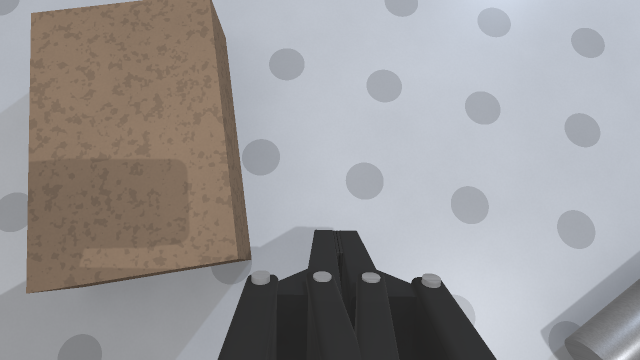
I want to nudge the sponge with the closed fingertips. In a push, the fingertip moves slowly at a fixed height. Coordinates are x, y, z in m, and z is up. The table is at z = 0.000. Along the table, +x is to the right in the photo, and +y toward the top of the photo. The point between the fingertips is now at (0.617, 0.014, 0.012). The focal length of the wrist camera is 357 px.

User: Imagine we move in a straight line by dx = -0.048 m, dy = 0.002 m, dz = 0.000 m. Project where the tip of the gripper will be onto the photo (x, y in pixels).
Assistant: (201, 251)

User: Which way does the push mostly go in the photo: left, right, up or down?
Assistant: left

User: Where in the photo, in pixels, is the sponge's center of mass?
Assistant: (145, 140)

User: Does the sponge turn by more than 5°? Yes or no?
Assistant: Yes
